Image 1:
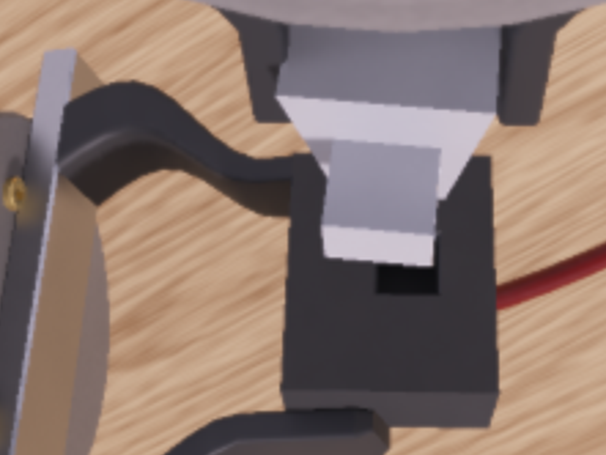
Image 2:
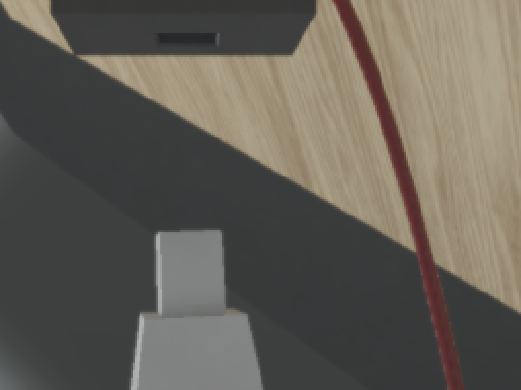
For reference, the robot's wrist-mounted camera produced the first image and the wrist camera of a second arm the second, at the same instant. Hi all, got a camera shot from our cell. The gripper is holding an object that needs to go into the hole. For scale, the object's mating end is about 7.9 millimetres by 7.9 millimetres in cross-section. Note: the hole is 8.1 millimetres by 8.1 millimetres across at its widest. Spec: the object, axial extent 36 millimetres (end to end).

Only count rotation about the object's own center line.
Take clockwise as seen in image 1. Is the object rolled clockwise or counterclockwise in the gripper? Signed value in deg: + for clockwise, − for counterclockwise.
5

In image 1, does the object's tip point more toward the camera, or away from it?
Away
